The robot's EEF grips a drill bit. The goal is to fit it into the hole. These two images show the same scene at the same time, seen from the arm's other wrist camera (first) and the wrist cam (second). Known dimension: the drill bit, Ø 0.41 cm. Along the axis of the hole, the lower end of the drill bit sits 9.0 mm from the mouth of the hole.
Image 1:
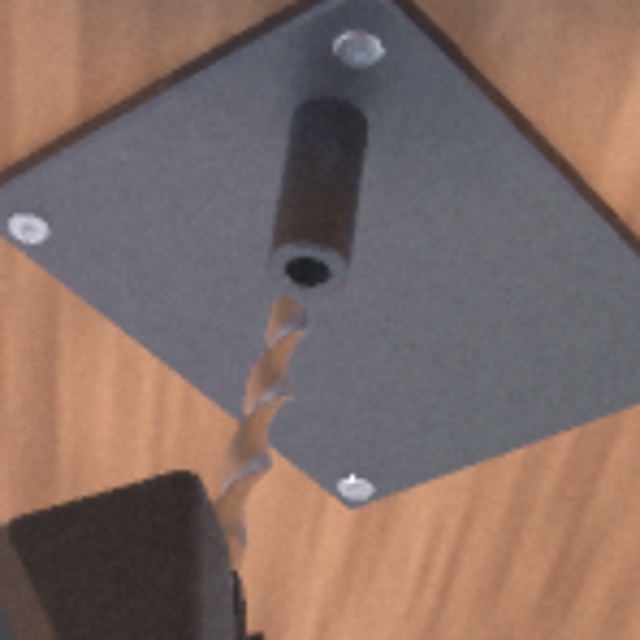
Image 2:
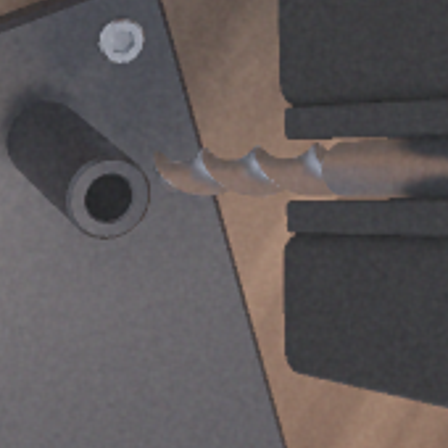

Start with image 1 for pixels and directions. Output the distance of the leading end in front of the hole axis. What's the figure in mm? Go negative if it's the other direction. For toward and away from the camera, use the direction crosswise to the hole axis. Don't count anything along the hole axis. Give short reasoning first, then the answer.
Image 1: leading end at x=294, y=310, hole at x=307, y=273
Image 2: leading end at x=165, y=172, hole at x=109, y=198
Let g be the gap along the axis, d the offset away from image 1's camera, and s the offset to the right in image 1
s ≈ -0.7 mm
In image 1 it looks 3.5 mm out along the axis: 0.76 g + 0.65 d = 3.5
In image 2 it looks -4.9 mm across the axis (down is positive): 0.96 d - 0.27 s = -4.9
Solving: g = 9.1 mm, d = -5.3 mm
Answer: 5.3

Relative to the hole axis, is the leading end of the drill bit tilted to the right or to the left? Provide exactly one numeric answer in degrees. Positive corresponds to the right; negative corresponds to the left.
5

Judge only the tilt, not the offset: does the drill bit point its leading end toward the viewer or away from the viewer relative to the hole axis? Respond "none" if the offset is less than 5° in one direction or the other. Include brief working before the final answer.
Leading end at x=294, y=310
30 mm back along its center line: x=228, y=520
If it were straight, that would be at x=250, y=592
The difference has a component of 53.7 px toward the viewer
At about 6.57 px/mm, that's 53.7 / 6.57 = 8.2 mm
Its tail end leans asin(8.2 / 30) = 16° that way, so its leading end points away from the viewer
Answer: Away

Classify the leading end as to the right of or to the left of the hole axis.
Left
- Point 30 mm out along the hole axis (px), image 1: x=267, y=536
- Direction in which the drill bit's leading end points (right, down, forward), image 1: [0.23, -0.63, 0.74]
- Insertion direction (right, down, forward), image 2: [-0.18, -0.27, 0.95]
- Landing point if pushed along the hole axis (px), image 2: x=131, y=144
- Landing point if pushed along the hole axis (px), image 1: x=306, y=236

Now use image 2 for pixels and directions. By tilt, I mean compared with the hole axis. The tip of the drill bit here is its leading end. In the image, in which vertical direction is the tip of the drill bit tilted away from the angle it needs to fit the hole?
Down

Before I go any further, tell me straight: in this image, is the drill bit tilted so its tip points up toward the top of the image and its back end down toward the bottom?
No

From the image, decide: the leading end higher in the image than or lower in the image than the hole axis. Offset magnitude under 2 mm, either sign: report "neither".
Higher
